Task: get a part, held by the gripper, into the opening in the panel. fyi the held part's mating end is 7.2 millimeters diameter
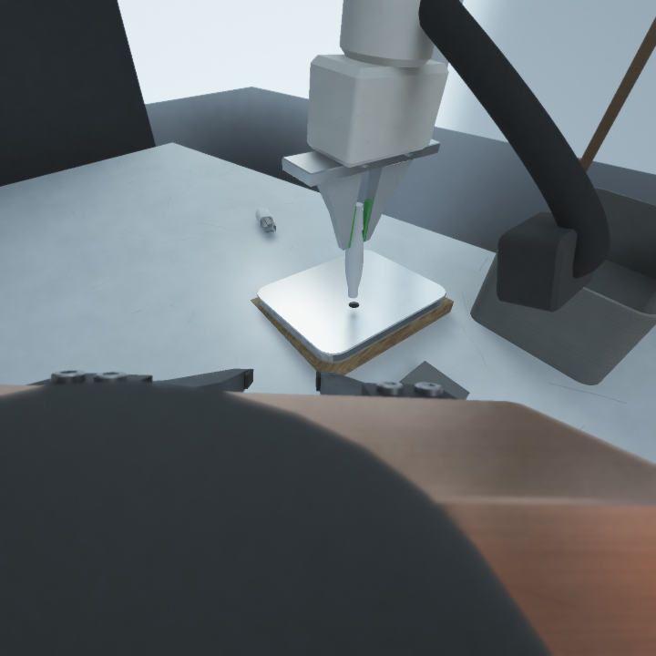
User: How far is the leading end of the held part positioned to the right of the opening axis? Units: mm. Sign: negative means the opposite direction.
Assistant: -1
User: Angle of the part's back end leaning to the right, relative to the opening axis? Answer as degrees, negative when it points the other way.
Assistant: 0
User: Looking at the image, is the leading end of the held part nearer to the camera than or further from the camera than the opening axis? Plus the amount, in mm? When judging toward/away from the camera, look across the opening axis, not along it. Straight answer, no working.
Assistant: 1 mm nearer
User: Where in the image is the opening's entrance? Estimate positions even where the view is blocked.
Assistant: (353, 304)
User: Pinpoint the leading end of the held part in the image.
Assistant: (352, 295)
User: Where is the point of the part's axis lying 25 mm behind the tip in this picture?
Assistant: (354, 264)
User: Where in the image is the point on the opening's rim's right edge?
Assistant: (359, 305)
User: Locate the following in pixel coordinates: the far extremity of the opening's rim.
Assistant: (354, 301)
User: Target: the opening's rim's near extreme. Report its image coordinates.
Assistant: (353, 308)
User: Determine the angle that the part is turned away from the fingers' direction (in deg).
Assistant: 9
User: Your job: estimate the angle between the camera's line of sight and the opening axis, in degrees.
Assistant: 55
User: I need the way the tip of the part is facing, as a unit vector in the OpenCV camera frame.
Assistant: [0.01, 0.78, 0.63]
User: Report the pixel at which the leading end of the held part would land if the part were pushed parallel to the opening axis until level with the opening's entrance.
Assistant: (352, 305)
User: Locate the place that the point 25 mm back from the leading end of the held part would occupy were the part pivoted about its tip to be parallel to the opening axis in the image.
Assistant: (354, 264)
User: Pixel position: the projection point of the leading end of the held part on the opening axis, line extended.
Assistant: (354, 295)
